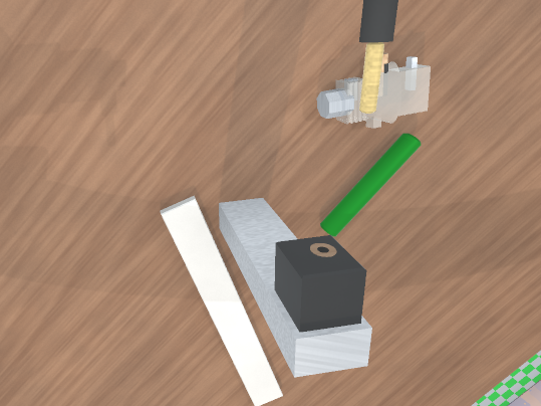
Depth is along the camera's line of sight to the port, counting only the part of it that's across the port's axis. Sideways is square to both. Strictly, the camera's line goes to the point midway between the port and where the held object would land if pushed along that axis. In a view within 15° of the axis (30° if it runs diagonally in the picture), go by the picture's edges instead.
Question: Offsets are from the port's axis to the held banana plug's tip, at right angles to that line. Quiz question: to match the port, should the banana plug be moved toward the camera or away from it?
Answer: Away from it
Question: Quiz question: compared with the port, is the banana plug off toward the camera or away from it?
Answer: Toward it
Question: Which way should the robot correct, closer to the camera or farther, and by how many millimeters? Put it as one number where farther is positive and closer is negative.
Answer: +27 mm
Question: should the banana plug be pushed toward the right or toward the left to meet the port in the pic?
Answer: toward the left
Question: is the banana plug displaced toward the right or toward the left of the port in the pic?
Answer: toward the right
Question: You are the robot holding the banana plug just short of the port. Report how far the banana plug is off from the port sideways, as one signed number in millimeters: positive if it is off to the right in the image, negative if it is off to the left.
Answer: +9 mm
